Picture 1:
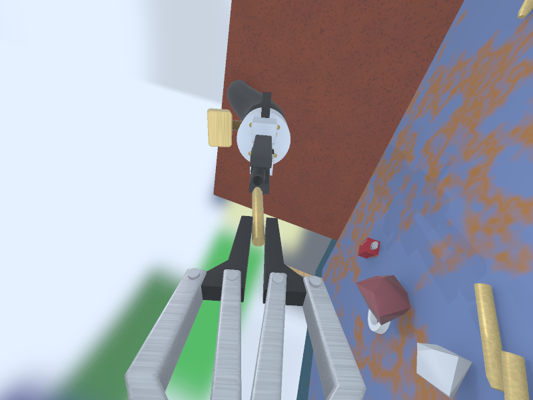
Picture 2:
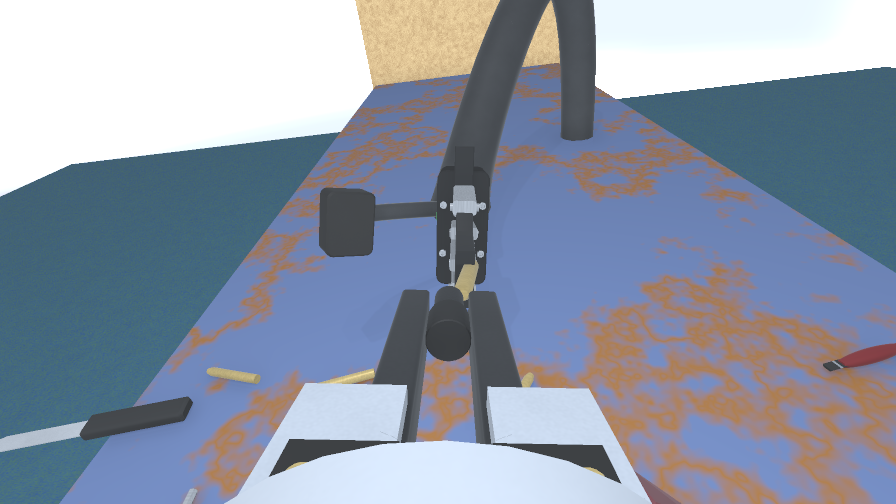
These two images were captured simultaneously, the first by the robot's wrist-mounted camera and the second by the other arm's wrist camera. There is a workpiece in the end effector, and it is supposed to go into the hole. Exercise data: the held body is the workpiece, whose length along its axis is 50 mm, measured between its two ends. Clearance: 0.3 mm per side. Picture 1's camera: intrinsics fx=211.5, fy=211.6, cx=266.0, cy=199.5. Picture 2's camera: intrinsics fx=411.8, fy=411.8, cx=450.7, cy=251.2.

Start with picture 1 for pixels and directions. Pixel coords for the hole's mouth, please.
[257, 180]
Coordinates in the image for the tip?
[257, 189]
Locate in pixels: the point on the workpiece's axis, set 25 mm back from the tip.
[257, 211]
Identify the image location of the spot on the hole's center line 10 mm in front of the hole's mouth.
[257, 186]
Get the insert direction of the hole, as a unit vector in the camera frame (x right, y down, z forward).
[0.02, -0.51, 0.86]
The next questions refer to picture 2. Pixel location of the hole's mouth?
[449, 299]
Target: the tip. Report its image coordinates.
[461, 295]
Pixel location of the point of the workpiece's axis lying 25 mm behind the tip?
[467, 278]
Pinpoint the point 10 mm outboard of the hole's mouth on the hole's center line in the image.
[449, 289]
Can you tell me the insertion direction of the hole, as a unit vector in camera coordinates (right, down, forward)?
[0.00, 0.26, -0.97]
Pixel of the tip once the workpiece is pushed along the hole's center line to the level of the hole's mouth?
[462, 299]
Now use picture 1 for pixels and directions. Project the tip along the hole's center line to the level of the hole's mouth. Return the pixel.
[257, 186]
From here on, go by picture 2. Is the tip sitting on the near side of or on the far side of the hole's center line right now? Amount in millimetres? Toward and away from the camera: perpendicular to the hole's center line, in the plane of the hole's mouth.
0.4 mm to the far side
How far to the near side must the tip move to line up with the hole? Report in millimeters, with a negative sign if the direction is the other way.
+0.4
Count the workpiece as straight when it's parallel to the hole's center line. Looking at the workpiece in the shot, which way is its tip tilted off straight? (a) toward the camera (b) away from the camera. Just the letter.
a
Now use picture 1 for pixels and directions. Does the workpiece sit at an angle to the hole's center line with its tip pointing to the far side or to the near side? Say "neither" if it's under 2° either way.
Near side
